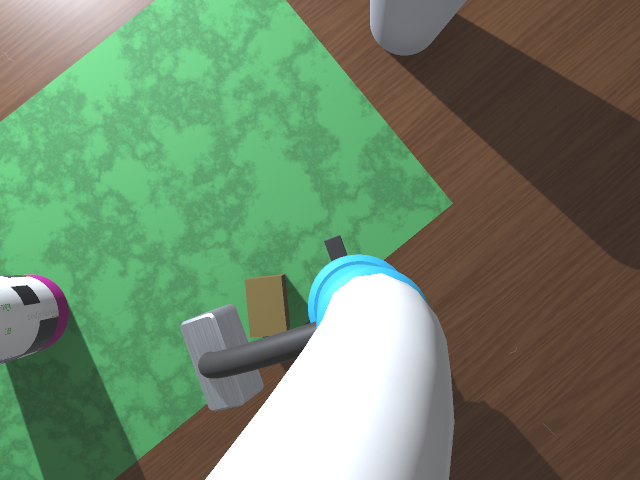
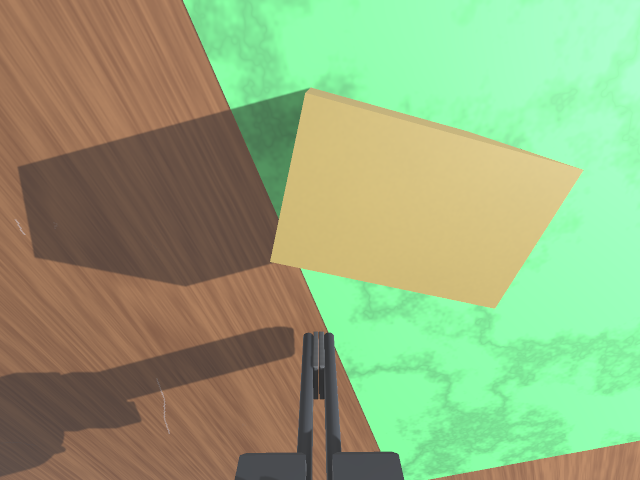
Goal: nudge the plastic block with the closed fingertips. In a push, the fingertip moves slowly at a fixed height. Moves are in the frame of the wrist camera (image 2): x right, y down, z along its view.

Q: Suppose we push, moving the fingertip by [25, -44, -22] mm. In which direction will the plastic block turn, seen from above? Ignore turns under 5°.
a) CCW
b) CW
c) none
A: a

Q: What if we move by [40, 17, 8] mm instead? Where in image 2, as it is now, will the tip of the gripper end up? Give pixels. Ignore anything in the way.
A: [430, 387]
